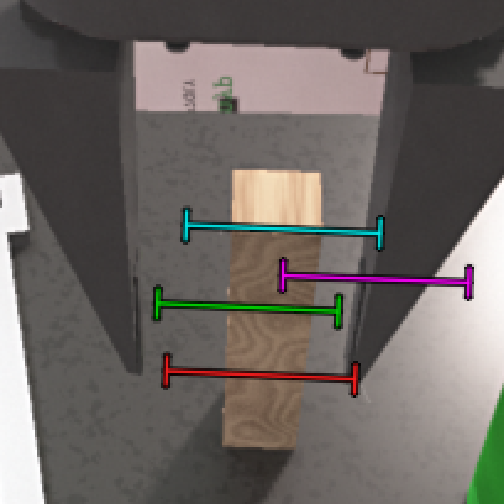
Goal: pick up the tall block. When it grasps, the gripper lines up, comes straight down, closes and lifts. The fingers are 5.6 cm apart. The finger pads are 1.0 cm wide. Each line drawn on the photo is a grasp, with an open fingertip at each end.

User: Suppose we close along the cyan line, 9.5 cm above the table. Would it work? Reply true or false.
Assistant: true
